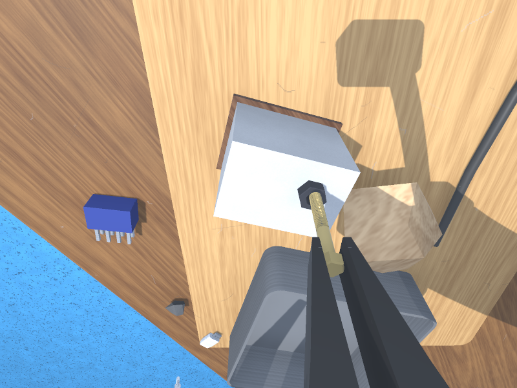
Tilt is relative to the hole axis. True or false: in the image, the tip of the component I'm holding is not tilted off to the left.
True
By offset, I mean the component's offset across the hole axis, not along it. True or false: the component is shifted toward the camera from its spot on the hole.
True
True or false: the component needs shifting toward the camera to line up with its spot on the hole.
False
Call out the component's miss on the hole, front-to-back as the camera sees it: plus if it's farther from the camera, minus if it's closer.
-3.9 mm
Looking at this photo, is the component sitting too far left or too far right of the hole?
It's sitting too far right.
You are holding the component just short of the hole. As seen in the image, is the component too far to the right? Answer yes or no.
Yes
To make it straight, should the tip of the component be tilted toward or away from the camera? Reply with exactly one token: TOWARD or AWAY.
AWAY
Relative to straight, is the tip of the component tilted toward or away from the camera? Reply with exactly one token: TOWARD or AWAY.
TOWARD
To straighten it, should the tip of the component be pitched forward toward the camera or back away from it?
The tip should be pitched back away from the camera.
